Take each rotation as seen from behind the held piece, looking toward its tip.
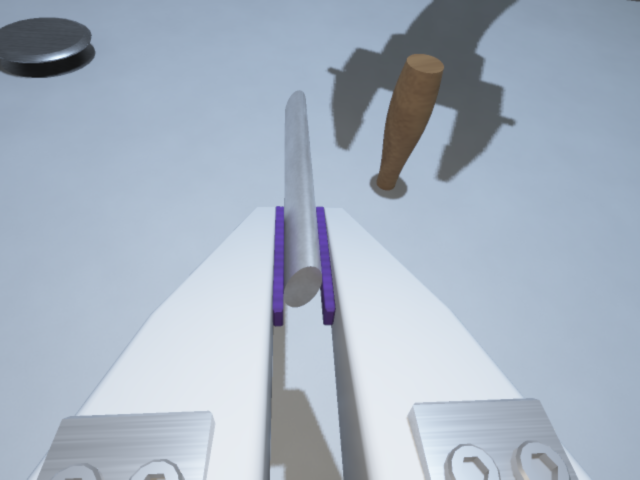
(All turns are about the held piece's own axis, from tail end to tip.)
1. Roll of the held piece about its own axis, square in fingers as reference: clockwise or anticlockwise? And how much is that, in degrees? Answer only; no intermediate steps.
Clockwise, 16.4°
